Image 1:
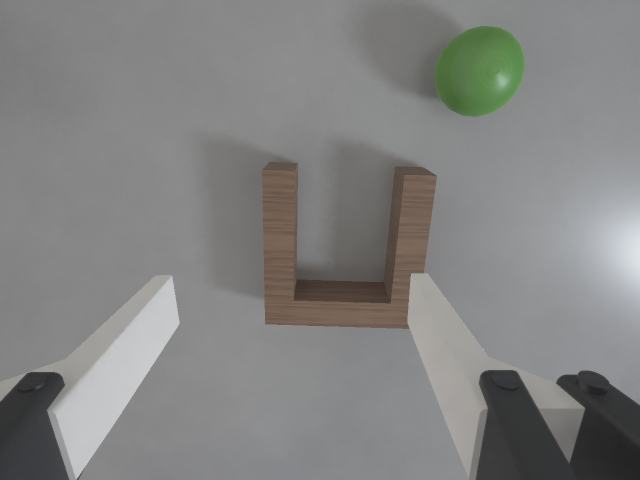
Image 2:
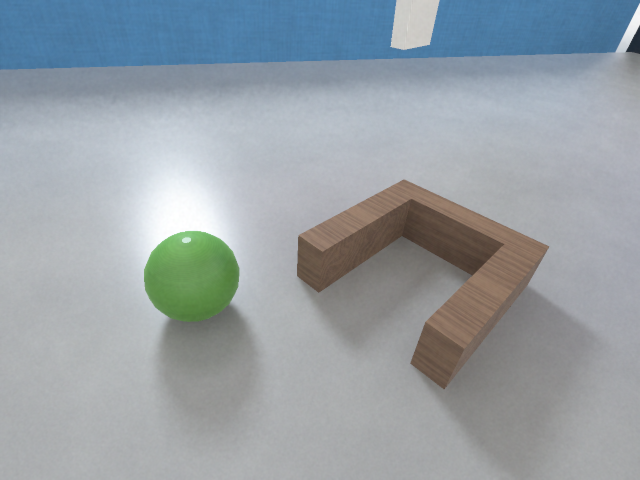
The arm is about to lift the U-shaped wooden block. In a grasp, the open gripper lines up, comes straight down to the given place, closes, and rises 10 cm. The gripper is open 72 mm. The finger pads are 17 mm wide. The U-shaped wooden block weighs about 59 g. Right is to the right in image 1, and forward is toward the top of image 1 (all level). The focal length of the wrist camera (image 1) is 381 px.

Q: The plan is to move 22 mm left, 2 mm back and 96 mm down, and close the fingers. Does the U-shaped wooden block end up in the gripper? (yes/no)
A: yes

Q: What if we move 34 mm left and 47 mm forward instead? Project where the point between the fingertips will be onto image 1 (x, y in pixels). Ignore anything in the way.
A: [161, 142]

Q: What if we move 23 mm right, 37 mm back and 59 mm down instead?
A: [350, 308]
